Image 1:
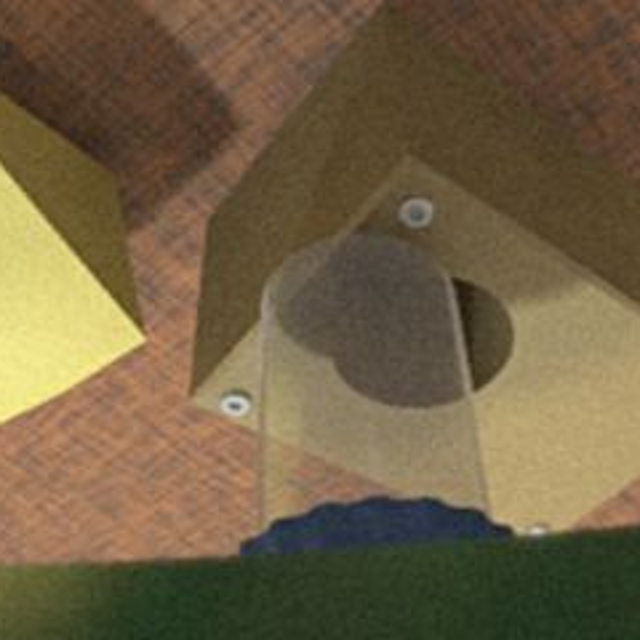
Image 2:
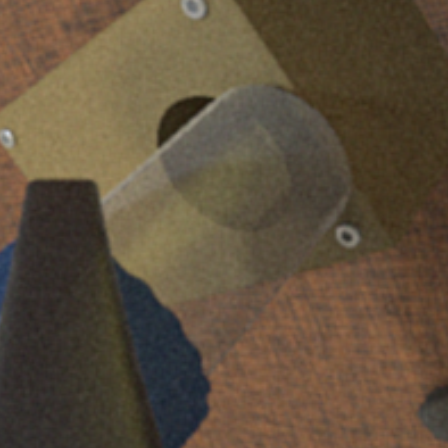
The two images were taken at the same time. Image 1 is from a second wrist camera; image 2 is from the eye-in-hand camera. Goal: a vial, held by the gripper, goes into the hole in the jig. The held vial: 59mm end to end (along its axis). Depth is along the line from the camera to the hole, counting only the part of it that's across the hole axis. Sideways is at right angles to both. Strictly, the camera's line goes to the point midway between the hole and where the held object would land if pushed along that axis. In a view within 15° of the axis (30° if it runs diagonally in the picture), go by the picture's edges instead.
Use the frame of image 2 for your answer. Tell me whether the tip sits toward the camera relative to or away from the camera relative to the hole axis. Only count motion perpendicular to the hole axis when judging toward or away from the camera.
toward

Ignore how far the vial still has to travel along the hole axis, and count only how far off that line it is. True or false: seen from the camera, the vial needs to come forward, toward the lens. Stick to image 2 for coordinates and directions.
False
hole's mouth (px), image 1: (423, 346)
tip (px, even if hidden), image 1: (358, 305)
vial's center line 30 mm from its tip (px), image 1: (370, 477)
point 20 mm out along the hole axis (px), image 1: (437, 451)
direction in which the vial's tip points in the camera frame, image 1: [-0.03, -0.73, 0.69]
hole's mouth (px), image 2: (221, 166)
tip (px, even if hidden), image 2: (277, 157)
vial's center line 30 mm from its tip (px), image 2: (170, 269)
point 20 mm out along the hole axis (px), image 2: (153, 232)
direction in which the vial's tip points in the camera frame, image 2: [0.63, -0.53, 0.56]
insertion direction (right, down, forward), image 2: [0.63, -0.53, 0.56]
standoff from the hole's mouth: 1.3 mm
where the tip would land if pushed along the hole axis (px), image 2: (281, 153)
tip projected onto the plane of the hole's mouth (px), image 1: (357, 298)

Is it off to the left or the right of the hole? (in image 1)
left

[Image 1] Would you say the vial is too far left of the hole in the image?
Yes
